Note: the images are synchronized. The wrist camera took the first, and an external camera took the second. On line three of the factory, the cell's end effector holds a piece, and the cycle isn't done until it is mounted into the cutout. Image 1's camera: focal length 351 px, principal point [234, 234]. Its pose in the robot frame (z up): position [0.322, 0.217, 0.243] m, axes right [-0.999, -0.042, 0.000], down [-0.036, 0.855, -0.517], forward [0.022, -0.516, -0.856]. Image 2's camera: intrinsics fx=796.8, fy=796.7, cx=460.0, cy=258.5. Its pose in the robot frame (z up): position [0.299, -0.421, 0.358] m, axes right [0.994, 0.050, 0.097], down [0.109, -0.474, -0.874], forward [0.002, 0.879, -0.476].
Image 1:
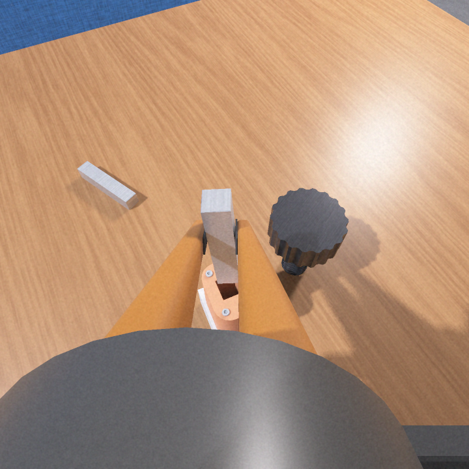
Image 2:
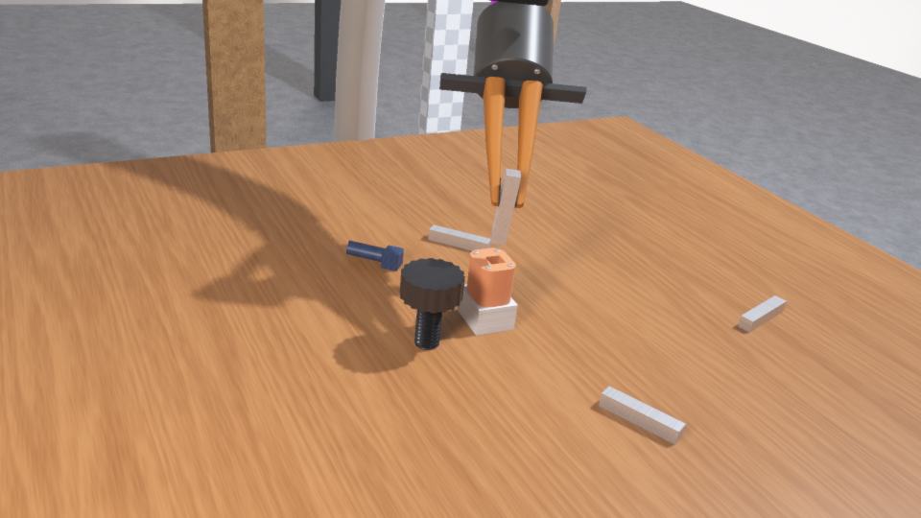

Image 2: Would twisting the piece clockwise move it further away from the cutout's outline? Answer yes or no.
Yes

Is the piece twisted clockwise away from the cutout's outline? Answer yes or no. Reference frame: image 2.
Yes

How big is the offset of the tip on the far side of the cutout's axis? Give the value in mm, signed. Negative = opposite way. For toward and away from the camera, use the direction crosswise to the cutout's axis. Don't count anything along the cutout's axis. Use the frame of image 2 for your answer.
0.0

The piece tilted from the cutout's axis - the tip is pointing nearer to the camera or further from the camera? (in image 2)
further

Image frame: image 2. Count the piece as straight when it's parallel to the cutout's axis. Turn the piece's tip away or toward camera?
toward

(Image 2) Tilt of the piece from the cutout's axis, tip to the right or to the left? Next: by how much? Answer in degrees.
left, 4°

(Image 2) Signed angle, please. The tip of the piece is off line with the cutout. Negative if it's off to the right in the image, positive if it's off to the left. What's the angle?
4°

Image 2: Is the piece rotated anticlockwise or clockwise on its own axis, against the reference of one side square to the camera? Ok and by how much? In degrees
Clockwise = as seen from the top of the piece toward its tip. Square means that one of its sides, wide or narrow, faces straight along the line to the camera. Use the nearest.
Unclear from this view: probably between 11° clockwise and 22° anticlockwise. I'd look again from closer, or from another side.
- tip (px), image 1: [228, 273]
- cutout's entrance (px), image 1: [229, 286]
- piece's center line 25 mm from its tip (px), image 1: [224, 248]
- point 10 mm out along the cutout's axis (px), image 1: [229, 279]
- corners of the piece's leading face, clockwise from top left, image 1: [218, 264], [239, 263], [239, 283], [217, 283]
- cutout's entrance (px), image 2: [495, 259]
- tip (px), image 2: [498, 240]
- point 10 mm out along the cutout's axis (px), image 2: [496, 248]
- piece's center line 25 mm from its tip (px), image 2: [504, 213]
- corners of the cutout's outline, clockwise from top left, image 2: [485, 256], [499, 255], [505, 262], [491, 264]
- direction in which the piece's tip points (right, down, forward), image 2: [-0.17, 0.84, 0.52]
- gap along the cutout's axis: 17.0 mm
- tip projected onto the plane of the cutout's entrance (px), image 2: [495, 259]
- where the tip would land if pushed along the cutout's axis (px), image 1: [229, 286]
